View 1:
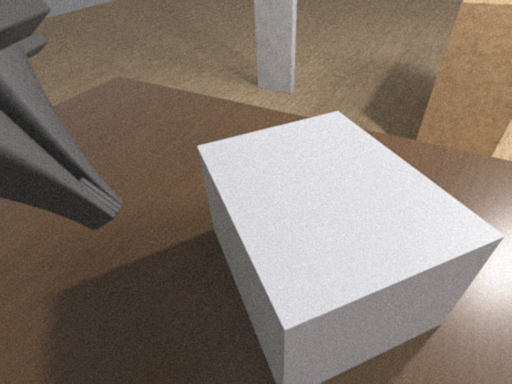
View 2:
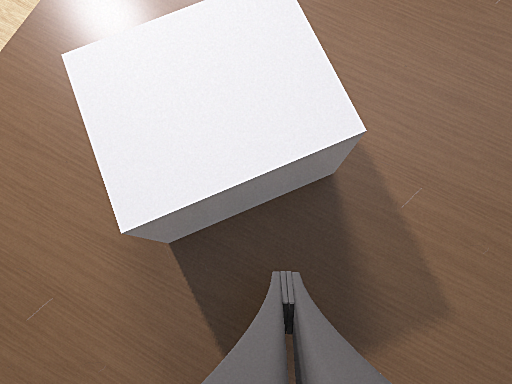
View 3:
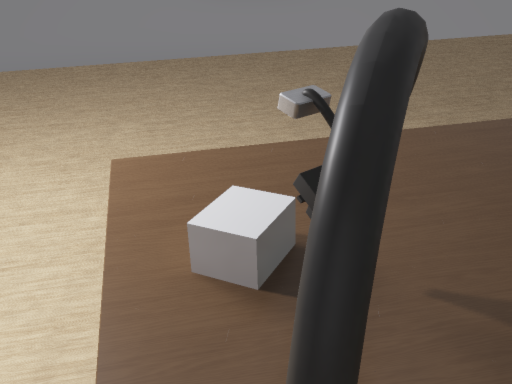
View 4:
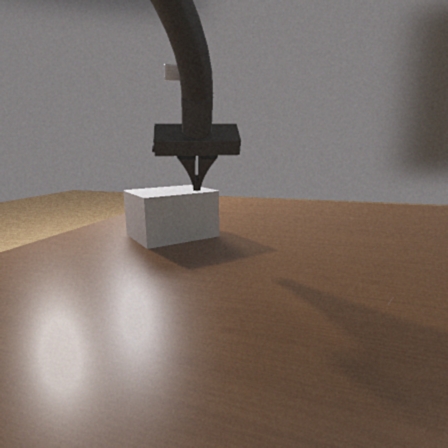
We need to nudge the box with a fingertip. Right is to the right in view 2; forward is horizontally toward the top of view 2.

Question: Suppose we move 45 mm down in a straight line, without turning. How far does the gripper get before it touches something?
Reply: All the way
